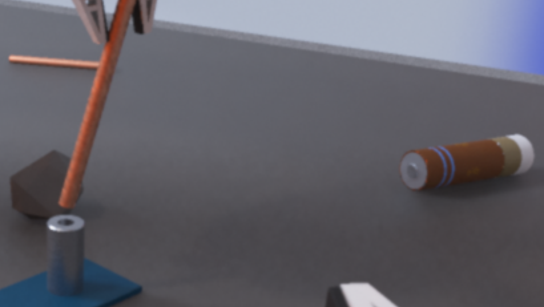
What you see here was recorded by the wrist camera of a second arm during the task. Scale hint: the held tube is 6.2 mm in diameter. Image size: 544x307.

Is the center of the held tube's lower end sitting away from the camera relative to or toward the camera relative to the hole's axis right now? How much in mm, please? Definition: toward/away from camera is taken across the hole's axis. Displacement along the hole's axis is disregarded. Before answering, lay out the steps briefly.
Tip at [66, 205], hole at [65, 222]
Gap along the axis ≈ 7.7 mm
Pushed straight in, it lands at [66, 223]
Its miss has a component of 0.9 px toward the camera
Scale that way ≈ 1.07 px/mm
Offset = 0.9 / 1.07 = 0.8 mm
=> 0.8 mm toward

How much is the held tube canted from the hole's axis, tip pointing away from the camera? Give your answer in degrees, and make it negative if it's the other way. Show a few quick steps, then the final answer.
If it were straight, the held tube would be seen about 67° from end-on
It's seen about 72° from end-on
Its top leans 72 - 67 = 5° away from the camera, so its tip points toward the camera
=> -5

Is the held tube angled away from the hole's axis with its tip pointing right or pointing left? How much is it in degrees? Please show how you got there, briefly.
Tip at [66, 205]
50 mm back along its center line: [103, 79]
If it were straight, that would be at [67, 76]
The difference has a component of 36.0 px right
At about 2.77 px/mm, that's 36.0 / 2.77 = 13.0 mm
Its top leans asin(13.0 / 50) = 15° that way, so its tip points left
=> 15 deg left
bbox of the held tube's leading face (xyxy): [58, 201, 74, 208]
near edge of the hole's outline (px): [65, 225]
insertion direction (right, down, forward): [0.00, 0.91, 0.42]
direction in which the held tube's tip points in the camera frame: [-0.26, 0.90, 0.35]
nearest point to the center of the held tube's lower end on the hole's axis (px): [66, 204]
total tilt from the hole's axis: 16 deg
